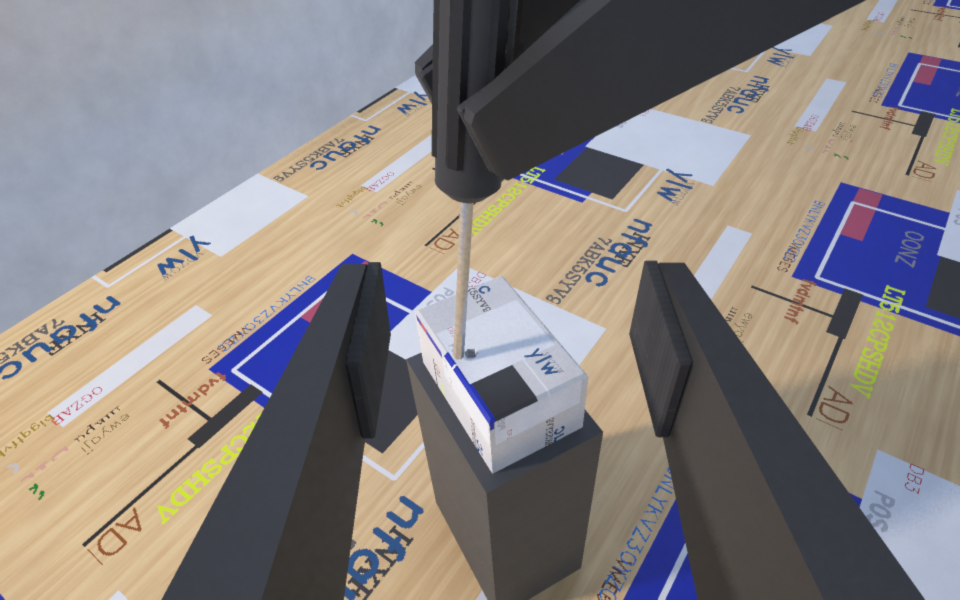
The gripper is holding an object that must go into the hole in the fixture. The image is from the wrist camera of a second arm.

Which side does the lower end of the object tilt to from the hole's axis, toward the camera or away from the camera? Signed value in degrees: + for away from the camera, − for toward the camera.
-5

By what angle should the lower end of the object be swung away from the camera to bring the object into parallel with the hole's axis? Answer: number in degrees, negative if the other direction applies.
+5

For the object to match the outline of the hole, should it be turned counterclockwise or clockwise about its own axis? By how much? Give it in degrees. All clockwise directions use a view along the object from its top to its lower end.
Unclear from this view: somewhere between 8° clockwise and 20° counterclockwise. I'd look again from closer, or from another side.

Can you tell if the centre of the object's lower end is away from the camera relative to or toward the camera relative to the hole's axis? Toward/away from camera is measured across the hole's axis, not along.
Toward

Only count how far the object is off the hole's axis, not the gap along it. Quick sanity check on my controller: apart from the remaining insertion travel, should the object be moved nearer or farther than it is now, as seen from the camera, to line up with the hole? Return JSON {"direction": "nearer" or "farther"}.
{"direction": "farther"}
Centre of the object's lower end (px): (458, 356)
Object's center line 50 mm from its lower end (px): (466, 210)
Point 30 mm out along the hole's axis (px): (464, 280)
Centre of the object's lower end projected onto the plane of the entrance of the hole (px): (458, 359)
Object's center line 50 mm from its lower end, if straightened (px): (443, 222)
